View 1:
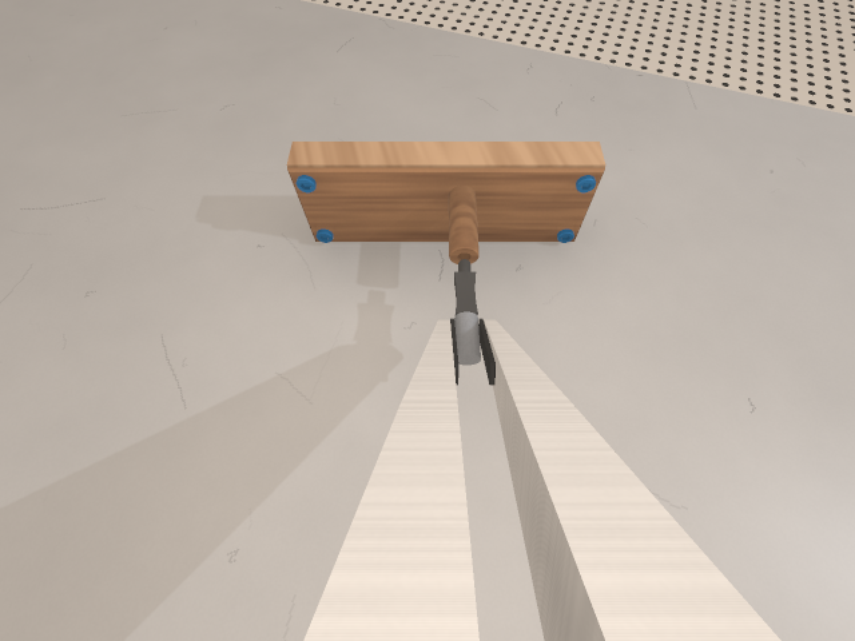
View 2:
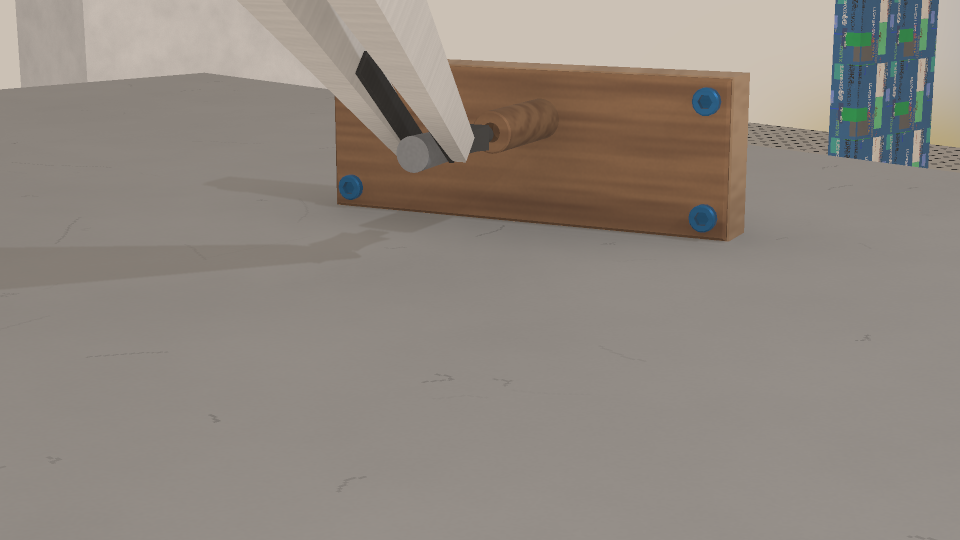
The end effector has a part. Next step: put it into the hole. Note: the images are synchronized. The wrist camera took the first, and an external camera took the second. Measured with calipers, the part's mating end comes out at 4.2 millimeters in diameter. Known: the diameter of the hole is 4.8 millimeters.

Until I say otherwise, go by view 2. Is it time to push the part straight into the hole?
Yes. It's lined up and straight, so push it straight in.
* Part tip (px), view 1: (464,262)
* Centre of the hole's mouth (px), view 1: (464,257)
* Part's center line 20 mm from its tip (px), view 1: (466,313)
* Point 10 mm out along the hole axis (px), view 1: (464,281)
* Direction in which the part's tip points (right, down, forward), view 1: [0.00, -0.88, 0.48]
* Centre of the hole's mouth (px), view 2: (490,132)
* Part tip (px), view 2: (486,133)
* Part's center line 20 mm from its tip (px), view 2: (447,144)
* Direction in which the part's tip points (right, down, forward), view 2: [0.46, -0.20, 0.87]
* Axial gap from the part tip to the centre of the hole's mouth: 2.2 mm
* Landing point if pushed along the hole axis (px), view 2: (490,132)
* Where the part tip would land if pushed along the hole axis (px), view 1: (464,257)
